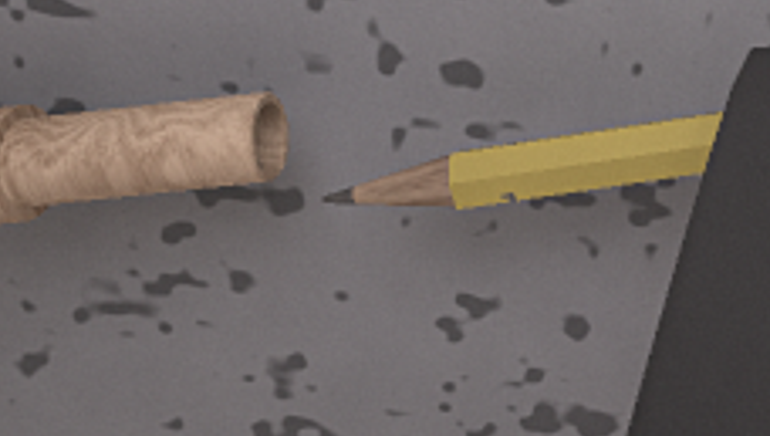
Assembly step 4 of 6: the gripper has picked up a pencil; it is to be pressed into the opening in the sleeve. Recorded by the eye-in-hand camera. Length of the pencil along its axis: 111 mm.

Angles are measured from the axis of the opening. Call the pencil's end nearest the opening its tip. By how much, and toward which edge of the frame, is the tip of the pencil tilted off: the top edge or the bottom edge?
2° toward the bottom edge
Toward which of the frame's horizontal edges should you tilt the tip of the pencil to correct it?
Toward the top edge
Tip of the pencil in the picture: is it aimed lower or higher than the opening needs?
lower
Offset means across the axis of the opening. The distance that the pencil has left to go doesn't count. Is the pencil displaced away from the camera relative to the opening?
Yes
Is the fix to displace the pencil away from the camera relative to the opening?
No
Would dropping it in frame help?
No
